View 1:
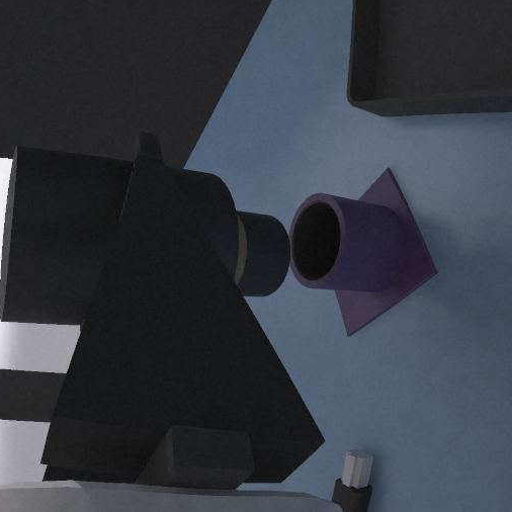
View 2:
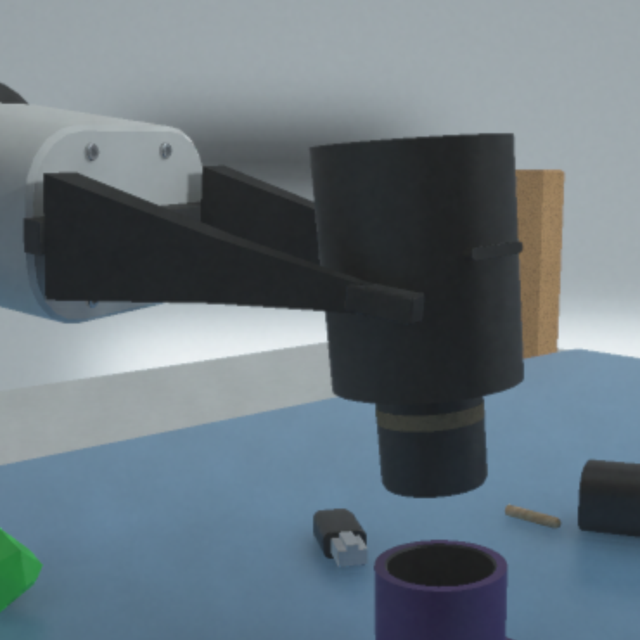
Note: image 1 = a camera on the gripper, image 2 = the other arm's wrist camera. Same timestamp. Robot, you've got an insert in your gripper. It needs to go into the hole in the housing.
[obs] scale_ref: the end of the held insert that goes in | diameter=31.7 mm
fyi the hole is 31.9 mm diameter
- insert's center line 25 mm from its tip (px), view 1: [210, 251]
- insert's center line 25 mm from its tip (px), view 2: [429, 400]
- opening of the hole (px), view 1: [314, 240]
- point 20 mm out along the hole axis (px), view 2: [441, 499]
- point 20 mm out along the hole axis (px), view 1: [274, 235]
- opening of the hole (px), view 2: [440, 563]
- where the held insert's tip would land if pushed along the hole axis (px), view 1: [312, 261]
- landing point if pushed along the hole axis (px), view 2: [434, 553]
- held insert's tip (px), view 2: [434, 481]
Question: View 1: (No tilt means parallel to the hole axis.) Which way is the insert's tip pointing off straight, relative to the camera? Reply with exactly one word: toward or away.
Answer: away
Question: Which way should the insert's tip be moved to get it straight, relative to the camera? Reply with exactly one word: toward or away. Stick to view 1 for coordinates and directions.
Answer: toward
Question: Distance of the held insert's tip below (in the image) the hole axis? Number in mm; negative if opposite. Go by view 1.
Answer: 8.5
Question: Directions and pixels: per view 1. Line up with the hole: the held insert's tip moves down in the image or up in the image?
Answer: up
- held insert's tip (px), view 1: [266, 256]
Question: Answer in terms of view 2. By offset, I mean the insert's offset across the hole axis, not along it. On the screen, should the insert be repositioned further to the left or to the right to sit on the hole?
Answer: It should be repositioned further to the right.
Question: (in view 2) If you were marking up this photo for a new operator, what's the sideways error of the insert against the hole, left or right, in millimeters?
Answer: Left, 1.9 mm
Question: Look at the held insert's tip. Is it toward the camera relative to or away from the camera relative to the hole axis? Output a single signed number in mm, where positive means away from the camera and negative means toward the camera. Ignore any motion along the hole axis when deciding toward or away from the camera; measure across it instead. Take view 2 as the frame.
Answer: 8.3
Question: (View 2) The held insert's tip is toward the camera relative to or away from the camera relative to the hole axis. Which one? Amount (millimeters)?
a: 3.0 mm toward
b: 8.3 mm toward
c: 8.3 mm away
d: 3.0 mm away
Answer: c
